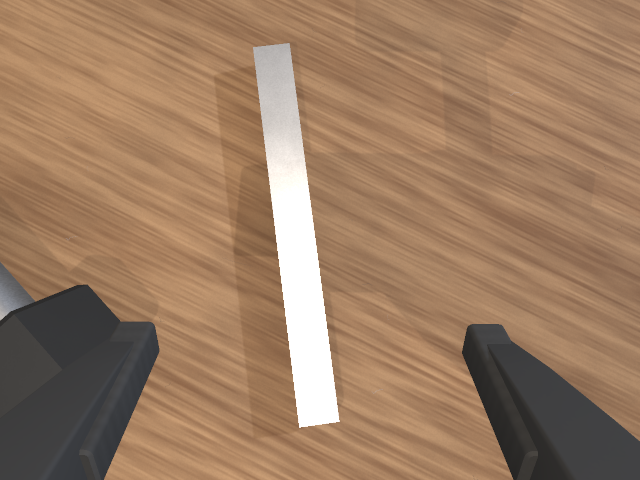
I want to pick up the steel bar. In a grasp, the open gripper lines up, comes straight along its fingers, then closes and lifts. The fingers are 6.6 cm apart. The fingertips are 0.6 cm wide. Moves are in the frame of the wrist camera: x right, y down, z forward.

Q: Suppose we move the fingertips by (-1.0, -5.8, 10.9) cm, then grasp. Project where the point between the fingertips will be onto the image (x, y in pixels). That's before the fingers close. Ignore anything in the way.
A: (294, 158)

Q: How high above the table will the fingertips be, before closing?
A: 3.3 cm

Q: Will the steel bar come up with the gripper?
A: No

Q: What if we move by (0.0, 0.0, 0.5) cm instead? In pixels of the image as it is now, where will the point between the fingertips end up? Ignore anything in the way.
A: (312, 333)
